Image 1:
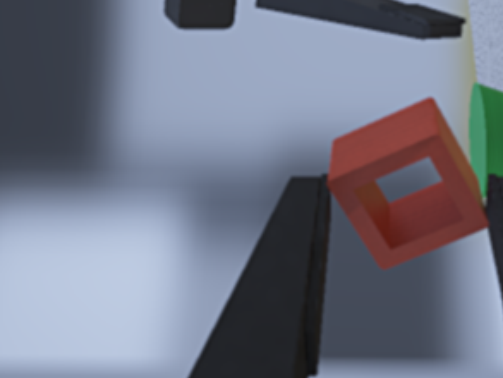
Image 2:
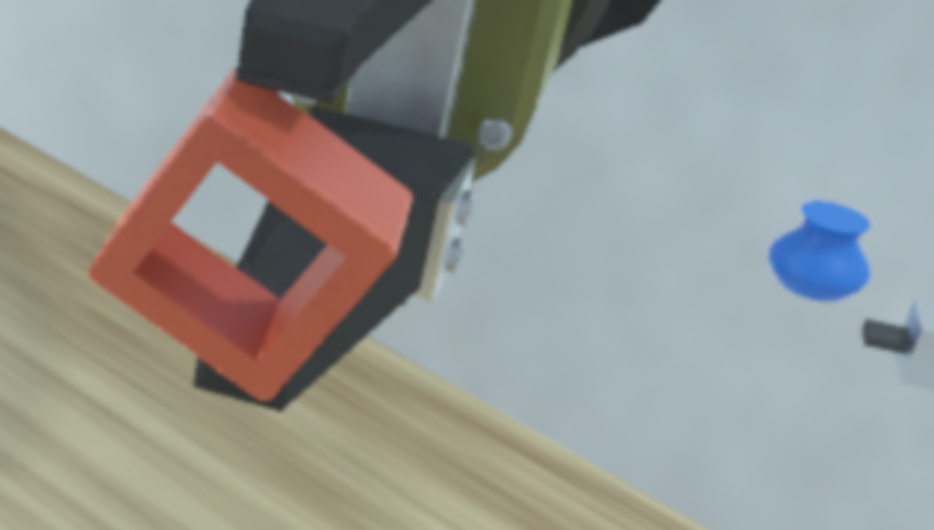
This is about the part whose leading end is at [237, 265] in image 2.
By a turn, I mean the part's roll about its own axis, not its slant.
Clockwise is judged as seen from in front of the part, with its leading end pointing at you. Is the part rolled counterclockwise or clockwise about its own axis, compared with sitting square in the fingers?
Clockwise

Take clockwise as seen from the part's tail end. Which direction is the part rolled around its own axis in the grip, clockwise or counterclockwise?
Counterclockwise

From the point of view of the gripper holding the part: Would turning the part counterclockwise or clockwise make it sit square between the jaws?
Clockwise
